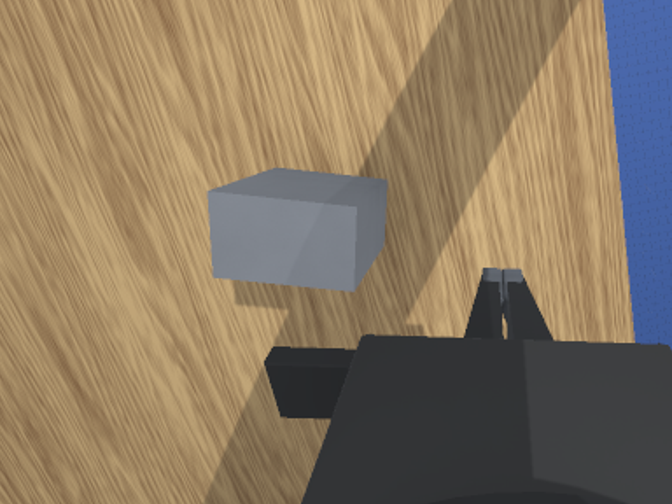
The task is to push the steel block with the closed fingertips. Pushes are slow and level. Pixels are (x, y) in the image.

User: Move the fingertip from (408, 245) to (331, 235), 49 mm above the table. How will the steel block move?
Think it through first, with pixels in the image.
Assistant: In the image, it goes mostly left.
The center of mass is at (310, 222). Projected to the push's height, it's at (300, 230).
The push's line passes through the center of mass.
Pushing left, through the center of mass, slides it with almost no turn.
Answer: It slides along with almost no turn.
